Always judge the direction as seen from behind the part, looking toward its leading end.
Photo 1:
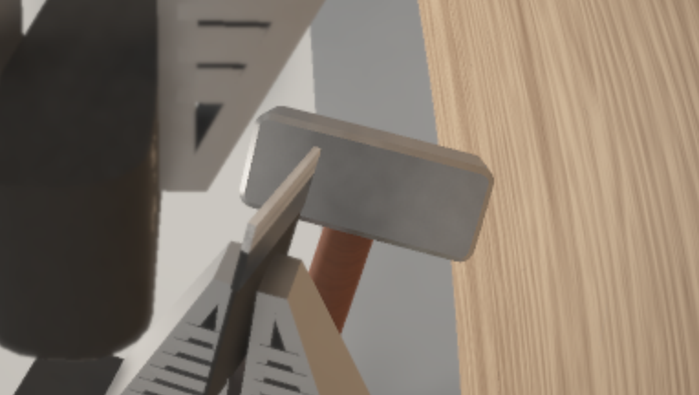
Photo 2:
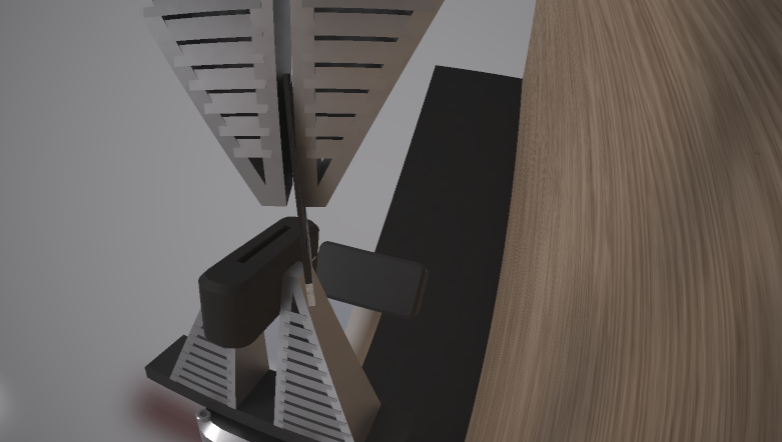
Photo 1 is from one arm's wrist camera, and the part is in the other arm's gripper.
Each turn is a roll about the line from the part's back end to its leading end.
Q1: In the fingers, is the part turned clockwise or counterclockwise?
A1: counterclockwise
